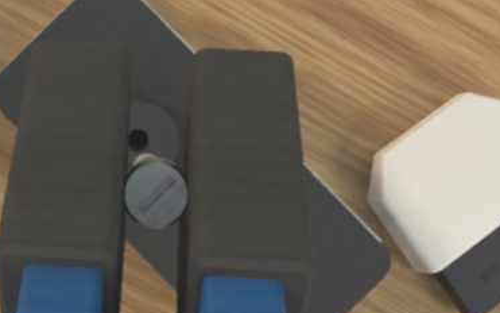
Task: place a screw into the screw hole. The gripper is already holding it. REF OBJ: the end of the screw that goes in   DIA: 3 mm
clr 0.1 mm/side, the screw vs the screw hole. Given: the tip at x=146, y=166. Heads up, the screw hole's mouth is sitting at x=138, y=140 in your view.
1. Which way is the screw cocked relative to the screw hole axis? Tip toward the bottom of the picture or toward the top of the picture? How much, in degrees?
0°
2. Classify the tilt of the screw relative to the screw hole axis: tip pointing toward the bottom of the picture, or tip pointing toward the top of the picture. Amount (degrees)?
0°
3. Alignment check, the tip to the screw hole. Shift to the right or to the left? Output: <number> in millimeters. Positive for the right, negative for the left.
0
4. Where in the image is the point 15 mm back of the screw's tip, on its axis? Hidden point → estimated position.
x=151, y=181
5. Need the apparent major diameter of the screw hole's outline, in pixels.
22
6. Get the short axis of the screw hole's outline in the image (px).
22
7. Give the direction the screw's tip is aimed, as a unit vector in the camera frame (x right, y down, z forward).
[0.01, 0.04, 1.00]
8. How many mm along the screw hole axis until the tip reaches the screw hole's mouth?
Can't tell exactly from nearly end-on: probably 39 to 55 mm. A side view would help.
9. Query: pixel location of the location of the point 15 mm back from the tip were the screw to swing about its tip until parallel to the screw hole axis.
x=151, y=181
